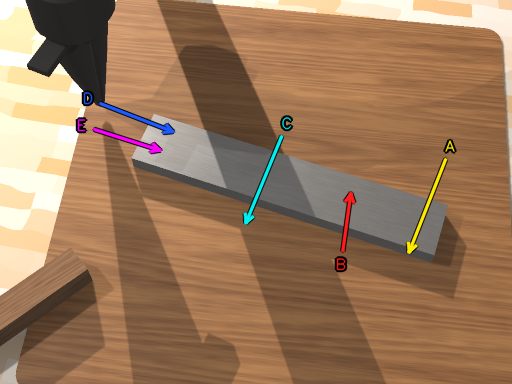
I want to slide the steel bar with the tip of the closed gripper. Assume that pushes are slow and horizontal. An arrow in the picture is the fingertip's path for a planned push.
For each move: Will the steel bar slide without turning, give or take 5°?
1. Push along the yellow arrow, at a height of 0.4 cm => No.
